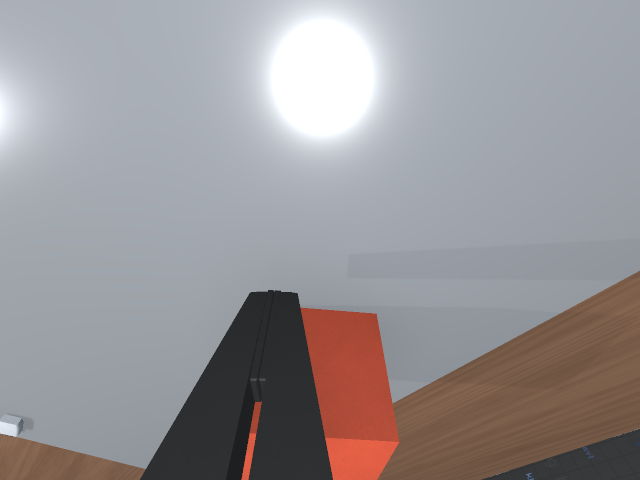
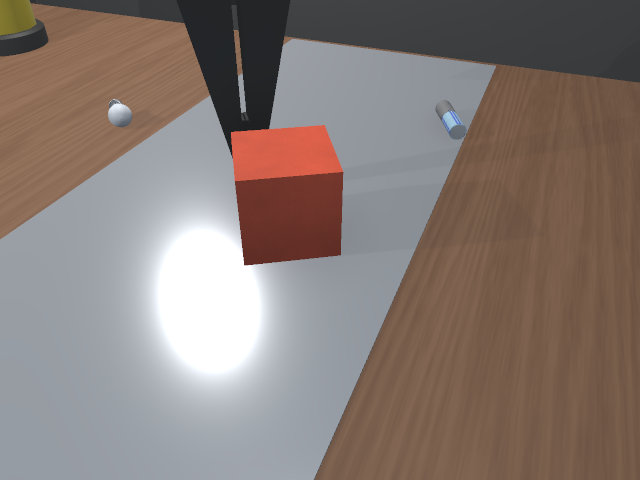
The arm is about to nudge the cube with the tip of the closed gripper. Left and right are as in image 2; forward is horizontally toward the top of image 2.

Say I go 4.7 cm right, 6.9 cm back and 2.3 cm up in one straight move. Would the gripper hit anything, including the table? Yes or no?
Yes
